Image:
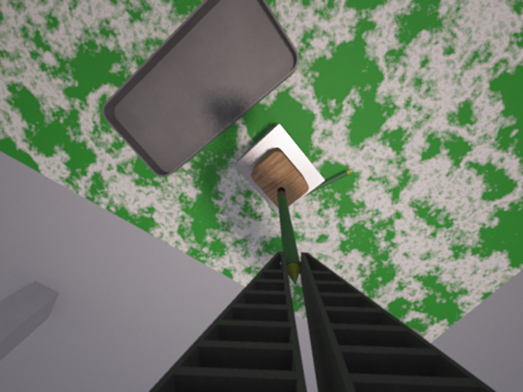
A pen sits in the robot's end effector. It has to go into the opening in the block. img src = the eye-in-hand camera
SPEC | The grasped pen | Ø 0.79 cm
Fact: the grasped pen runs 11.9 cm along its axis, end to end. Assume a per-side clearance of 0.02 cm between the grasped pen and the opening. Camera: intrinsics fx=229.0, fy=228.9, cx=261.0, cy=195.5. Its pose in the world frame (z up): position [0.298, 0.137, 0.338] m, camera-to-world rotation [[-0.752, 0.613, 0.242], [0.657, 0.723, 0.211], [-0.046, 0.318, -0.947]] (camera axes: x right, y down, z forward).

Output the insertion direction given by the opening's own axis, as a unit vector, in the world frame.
[0.00, 0.00, -1.00]
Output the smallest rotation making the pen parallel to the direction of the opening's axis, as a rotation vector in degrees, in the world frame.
[1, 0, 0]
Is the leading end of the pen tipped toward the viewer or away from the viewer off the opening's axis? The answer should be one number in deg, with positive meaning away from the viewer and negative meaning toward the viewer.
0
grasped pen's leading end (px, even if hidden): (281, 194)
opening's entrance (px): (281, 191)
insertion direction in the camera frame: [0.05, -0.32, 0.95]
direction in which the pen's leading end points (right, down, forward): [0.03, -0.32, 0.95]
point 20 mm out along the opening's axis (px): (282, 197)
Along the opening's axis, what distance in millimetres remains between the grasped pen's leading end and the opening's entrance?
Can't tell exactly from this far: about 9 to 32 mm. A closer look would help.
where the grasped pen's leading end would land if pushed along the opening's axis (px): (280, 190)
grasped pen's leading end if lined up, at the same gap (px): (281, 195)
